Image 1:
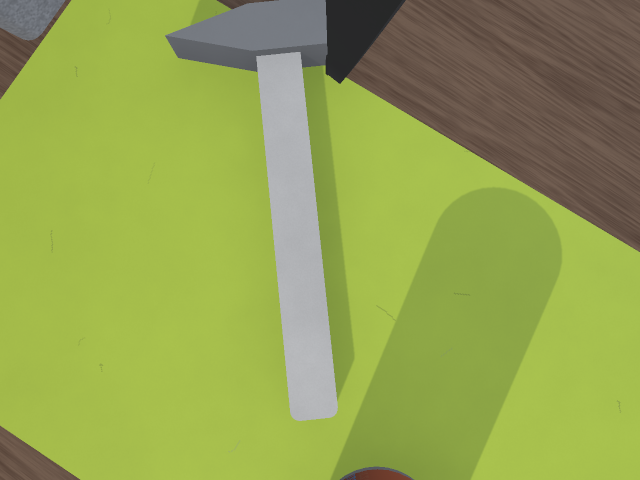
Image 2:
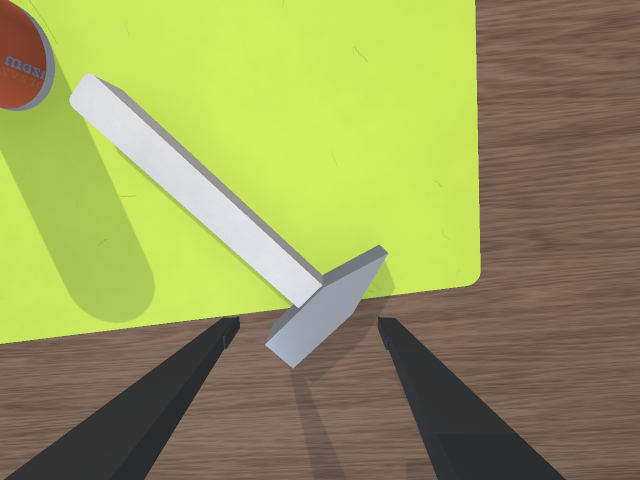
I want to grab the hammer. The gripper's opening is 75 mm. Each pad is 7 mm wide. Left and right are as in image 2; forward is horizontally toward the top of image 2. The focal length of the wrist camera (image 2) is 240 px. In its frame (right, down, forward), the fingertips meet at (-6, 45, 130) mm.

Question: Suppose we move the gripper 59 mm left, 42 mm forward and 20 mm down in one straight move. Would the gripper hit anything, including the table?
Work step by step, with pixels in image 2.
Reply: Path of the gripper's tip: (308, 322) to (210, 239)
Height above the table: 55 mm to 36 mm
Nothing is in the way.
Answer: No.
